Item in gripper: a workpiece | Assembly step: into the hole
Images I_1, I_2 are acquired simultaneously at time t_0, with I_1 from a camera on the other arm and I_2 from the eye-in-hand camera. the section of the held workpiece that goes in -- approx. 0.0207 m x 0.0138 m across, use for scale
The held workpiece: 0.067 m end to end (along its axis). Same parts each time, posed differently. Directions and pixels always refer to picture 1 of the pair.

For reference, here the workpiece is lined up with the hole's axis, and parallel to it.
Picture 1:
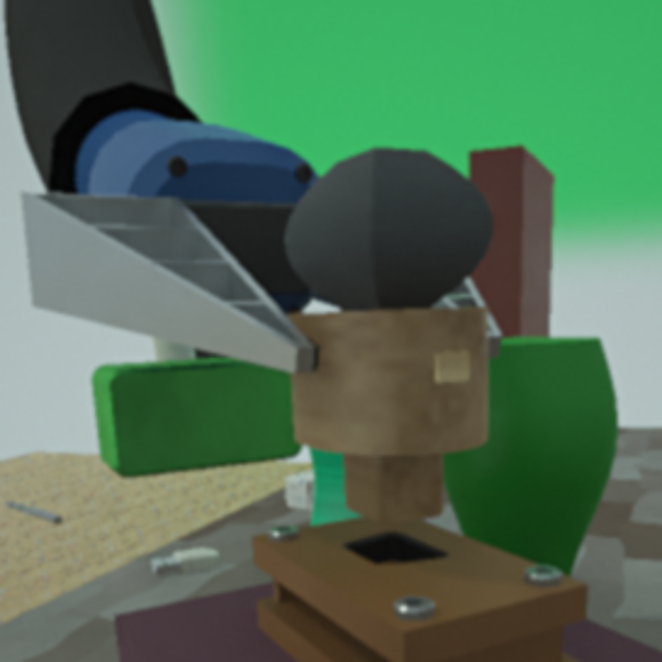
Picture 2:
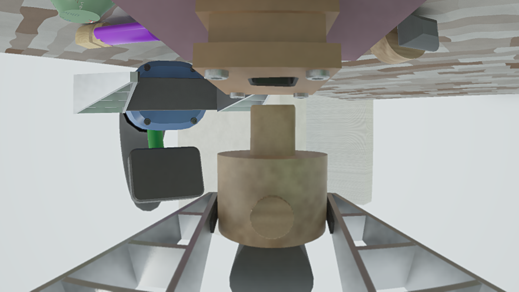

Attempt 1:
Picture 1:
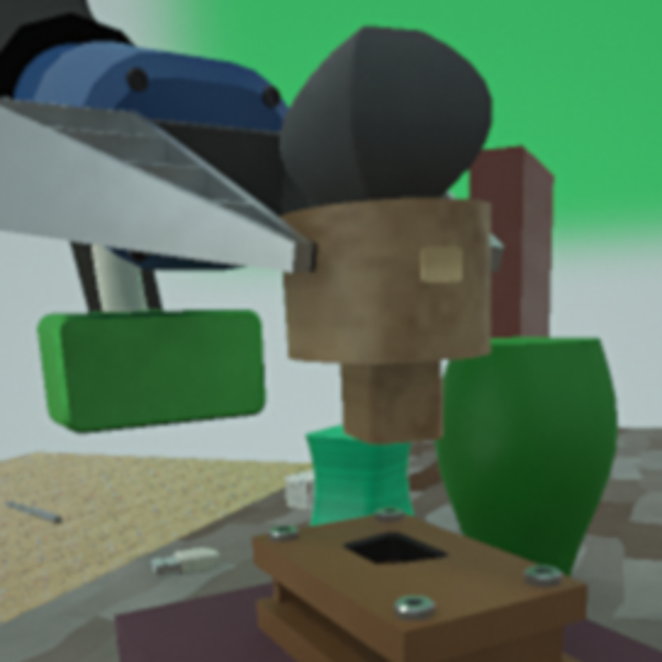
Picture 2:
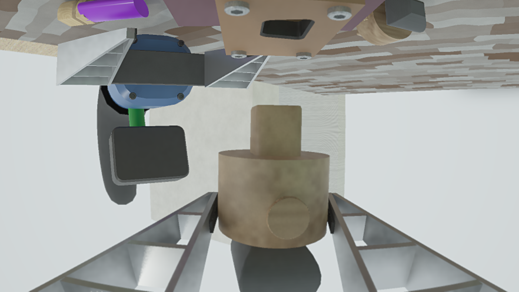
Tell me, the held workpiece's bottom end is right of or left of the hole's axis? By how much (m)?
Right, 0.0001 m
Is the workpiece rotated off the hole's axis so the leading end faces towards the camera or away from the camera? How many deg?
Away, 1°
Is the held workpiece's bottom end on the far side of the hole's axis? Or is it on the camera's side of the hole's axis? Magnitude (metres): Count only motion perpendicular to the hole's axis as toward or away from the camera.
Camera's side, 0.0060 m
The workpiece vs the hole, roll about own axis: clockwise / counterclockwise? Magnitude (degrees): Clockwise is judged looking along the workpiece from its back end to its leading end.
Clockwise, 6°
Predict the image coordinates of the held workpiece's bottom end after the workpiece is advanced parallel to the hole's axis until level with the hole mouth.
(392, 557)
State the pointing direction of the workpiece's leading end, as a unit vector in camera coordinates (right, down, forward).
[0.04, 0.96, 0.28]
